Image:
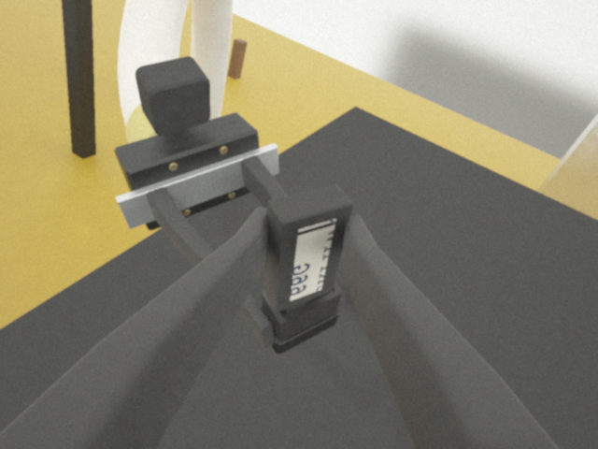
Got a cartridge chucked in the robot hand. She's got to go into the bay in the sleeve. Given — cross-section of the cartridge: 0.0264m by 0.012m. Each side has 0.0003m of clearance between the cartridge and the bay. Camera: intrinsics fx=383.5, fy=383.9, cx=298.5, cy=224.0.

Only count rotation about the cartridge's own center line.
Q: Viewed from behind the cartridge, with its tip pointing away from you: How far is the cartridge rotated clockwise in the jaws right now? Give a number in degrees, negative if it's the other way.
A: -31

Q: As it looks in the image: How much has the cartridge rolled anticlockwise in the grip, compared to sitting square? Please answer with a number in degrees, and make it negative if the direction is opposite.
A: 31

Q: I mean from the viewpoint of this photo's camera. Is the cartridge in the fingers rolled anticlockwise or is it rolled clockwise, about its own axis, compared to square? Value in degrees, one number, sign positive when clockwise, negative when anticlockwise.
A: -31

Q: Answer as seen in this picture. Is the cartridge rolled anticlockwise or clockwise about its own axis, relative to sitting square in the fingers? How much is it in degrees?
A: 31° anticlockwise
